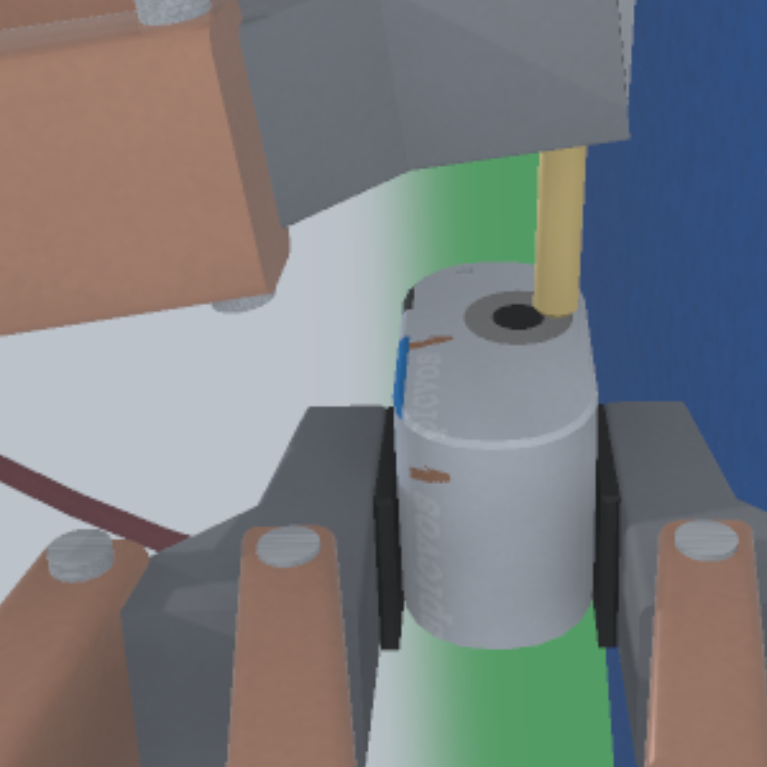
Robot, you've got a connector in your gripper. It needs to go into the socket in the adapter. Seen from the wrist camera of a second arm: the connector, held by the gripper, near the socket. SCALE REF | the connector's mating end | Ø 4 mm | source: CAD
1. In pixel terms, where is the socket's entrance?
[518, 317]
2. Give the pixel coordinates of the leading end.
[555, 311]
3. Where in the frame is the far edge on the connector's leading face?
[555, 304]
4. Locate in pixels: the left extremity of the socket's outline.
[492, 317]
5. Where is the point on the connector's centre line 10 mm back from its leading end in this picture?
[560, 207]
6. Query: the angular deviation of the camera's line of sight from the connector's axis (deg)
65°
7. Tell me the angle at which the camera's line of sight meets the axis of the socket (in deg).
61°
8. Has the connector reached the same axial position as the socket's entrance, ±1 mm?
yes
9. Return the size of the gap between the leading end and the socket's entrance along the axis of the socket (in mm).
0 mm
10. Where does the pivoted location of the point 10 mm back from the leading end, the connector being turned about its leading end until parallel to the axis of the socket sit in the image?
[556, 210]
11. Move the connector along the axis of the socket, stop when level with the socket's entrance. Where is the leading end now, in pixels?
[555, 314]
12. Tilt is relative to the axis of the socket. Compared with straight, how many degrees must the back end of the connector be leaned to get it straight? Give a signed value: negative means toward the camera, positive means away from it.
-4°
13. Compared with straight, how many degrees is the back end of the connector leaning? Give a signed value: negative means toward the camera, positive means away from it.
+4°
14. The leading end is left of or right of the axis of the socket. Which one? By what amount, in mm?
right, 3 mm
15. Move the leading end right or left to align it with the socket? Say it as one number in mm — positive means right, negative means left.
-3
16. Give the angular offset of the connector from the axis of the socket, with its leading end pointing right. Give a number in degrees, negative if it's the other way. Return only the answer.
-2
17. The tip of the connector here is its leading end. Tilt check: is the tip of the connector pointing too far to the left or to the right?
left
